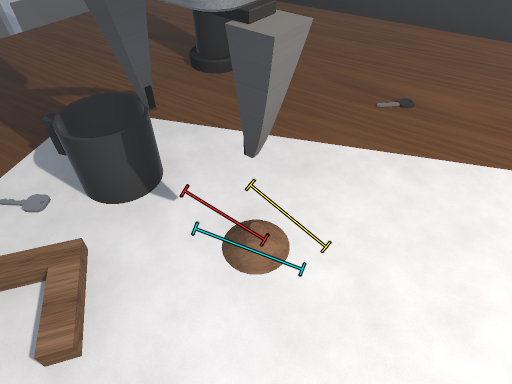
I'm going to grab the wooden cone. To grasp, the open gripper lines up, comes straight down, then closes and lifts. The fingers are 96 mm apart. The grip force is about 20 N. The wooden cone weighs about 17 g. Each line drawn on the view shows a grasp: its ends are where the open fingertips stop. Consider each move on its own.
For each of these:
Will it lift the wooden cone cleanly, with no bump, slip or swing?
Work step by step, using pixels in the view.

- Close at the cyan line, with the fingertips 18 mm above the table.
Open fingertips: (195, 228) and (302, 269)
Way in: clear.
Between the pads: nothing. They close 3 mm short of it.
Answer: No

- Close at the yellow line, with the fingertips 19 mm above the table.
Open fingertips: (250, 184) and (326, 246)
Way in: clear.
Between the pads: nothing. They close 19 mm to the side of it.
Answer: No
